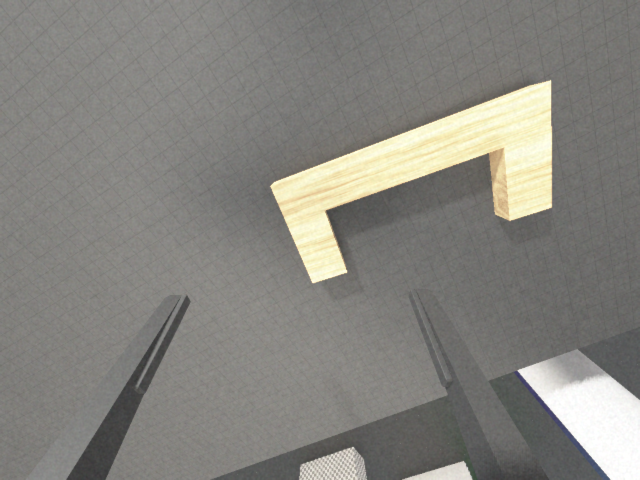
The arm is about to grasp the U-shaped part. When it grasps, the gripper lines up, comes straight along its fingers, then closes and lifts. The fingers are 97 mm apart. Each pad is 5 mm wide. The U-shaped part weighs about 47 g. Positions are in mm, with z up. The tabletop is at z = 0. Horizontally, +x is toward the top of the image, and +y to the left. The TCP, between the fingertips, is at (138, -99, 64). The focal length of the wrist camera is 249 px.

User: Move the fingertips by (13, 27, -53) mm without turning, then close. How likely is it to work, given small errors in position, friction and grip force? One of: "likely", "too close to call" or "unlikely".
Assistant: too close to call

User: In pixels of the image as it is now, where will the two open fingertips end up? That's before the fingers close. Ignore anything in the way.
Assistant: (182, 229) and (338, 225)

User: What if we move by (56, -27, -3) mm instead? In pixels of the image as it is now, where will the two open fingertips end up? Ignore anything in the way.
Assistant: (236, 164) and (501, 158)

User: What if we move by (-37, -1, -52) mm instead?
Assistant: (237, 297) and (377, 294)
